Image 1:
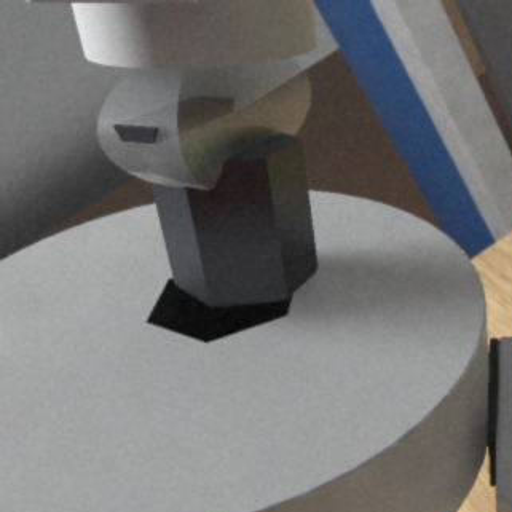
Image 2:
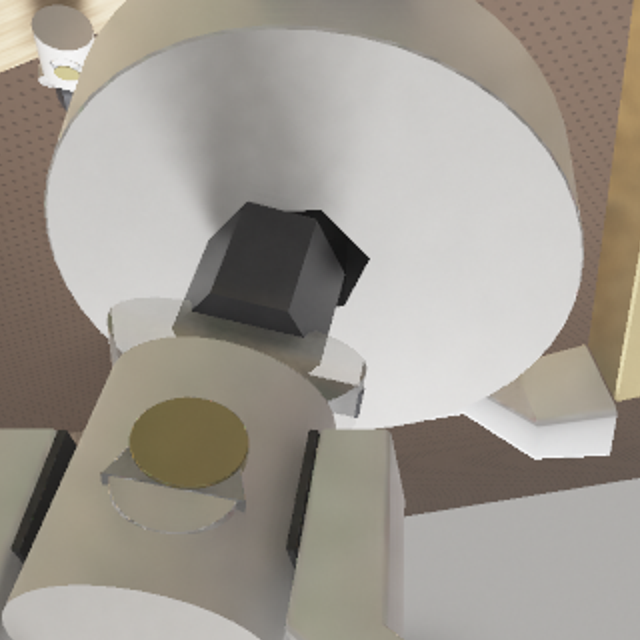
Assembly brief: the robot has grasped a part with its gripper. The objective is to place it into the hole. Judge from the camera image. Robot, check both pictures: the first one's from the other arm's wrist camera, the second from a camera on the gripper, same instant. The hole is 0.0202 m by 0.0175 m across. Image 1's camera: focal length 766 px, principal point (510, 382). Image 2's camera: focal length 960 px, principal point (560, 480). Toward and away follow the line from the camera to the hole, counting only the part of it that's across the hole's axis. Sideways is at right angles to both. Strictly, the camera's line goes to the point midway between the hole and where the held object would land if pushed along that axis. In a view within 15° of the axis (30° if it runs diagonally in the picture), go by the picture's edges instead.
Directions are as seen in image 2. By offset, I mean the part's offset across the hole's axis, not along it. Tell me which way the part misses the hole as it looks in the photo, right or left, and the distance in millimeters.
Left, 2.4 millimeters
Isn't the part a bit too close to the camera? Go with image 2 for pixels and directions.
Yes
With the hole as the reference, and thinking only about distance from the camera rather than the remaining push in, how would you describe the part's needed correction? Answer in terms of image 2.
Further from the camera
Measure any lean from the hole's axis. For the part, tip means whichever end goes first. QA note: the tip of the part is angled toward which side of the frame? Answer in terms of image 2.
Right
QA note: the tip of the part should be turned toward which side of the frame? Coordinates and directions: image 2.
Left
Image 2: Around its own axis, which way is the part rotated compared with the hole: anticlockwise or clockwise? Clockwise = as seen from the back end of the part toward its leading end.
Clockwise
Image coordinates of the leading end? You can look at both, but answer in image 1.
(248, 280)
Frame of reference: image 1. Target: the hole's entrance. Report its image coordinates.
(225, 296)
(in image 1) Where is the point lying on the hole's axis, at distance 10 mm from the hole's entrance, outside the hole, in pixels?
(205, 227)
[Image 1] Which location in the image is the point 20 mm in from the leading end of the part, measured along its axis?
(220, 122)
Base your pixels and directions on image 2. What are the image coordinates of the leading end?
(279, 253)
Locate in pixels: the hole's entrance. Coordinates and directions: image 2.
(296, 262)
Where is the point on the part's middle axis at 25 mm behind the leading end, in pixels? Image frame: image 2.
(231, 391)
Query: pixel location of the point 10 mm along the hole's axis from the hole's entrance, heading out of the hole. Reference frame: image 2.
(291, 314)
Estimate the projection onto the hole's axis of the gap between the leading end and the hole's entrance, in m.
0.0013 m
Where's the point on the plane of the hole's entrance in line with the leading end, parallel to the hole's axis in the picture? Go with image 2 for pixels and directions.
(279, 246)
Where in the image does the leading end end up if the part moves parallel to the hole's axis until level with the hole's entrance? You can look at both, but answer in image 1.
(251, 289)
